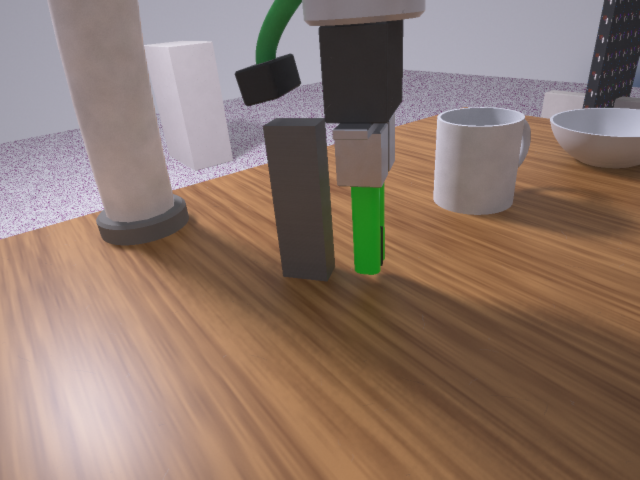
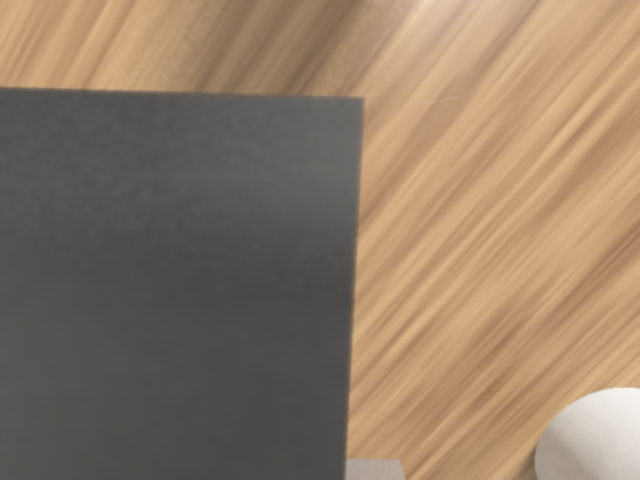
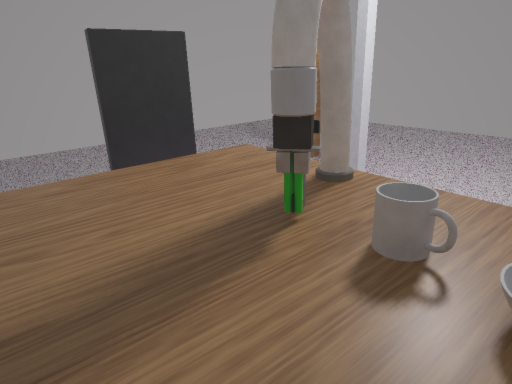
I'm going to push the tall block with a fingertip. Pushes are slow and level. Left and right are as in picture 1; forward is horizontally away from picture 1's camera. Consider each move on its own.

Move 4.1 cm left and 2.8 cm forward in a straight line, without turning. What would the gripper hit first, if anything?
The tall block

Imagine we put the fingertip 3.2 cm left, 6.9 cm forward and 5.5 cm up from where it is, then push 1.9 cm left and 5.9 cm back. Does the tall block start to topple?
Yes.

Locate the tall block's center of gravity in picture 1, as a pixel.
[302, 203]
